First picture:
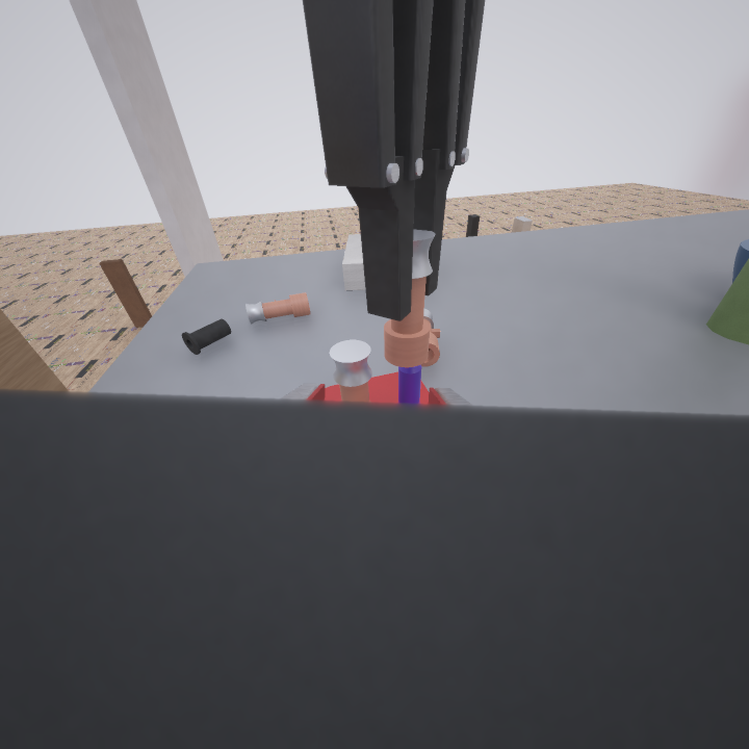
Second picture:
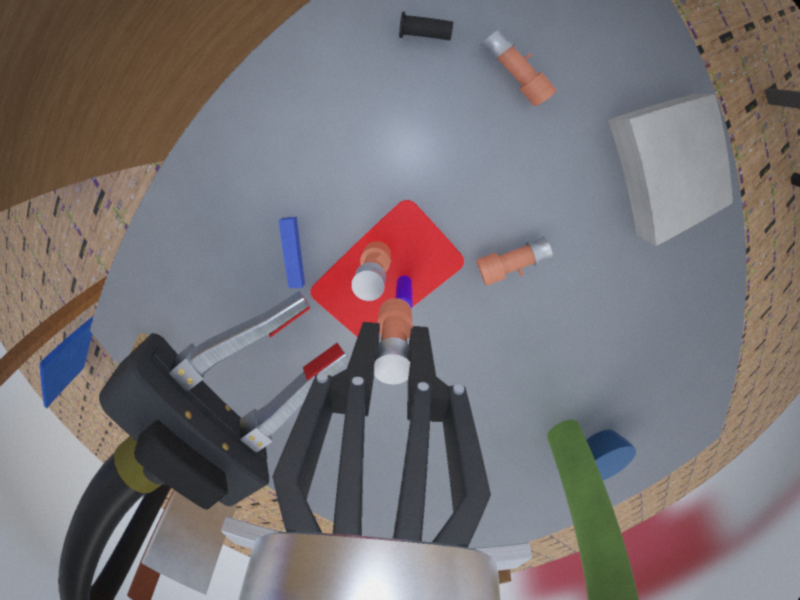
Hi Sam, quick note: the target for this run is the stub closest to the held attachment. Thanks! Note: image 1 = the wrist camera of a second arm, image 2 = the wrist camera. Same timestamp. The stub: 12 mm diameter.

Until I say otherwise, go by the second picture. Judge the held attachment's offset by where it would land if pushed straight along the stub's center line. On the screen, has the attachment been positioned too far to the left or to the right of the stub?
It has been positioned too far to the left.
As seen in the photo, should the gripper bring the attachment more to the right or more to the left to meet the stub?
It should bring it more to the right.
